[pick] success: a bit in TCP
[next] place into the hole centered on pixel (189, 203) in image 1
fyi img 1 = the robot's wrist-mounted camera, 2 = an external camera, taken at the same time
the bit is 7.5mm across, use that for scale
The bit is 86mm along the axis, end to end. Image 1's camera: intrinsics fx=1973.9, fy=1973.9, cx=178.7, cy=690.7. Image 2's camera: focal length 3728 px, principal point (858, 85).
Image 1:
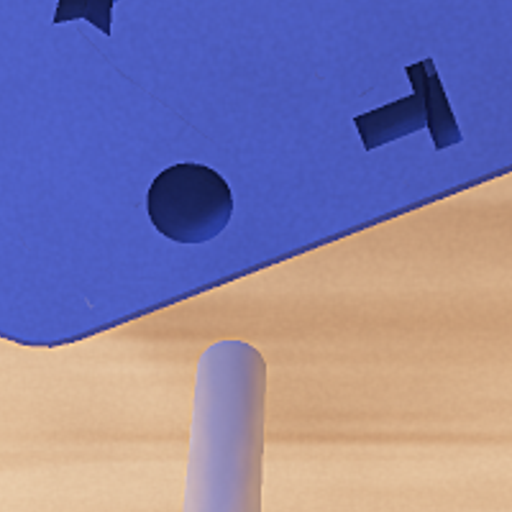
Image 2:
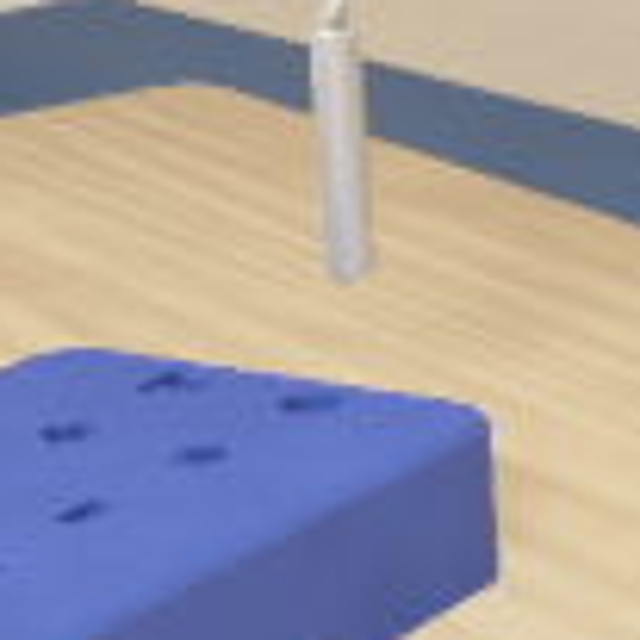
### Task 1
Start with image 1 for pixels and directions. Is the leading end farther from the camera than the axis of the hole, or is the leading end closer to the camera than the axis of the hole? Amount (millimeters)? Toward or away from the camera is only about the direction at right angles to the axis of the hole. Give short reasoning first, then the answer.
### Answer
Image 1: leading end at (231, 367), hole at (189, 203)
Image 2: leading end at (351, 275), hole at (310, 403)
Let g be the gap along the axis, d the offset away from image 1's camera, and s the offset to the right in image 1
s ≈ 6.3 mm
In image 1 it looks 16.5 mm out along the axis: 0.41 g + 0.91 d - 0.03 s = 16.5
In image 2 it looks 18.7 mm out along the axis: 0.95 g + 0.12 d + 0.28 s = 18.7
Solving: g = 16.4 mm, d = 10.9 mm
=> Farther, 10.9 mm
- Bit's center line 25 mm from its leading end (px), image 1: (223, 492)
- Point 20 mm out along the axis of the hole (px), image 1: (179, 285)
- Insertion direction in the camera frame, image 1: [0.06, -0.62, 0.79]
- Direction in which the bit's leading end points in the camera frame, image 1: [0.06, -0.62, 0.79]
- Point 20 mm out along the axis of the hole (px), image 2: (300, 275)
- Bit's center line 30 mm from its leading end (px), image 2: (337, 84)
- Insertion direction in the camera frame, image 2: [0.04, 0.97, 0.23]
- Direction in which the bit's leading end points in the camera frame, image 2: [0.04, 0.97, 0.23]
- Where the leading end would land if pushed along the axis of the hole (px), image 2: (359, 379)
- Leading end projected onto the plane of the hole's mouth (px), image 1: (236, 297)
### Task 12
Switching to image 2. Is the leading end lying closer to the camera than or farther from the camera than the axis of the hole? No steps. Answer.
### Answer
Farther
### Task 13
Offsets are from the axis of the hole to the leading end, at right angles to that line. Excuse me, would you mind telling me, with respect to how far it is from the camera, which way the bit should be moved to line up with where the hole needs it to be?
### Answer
Nearer the camera
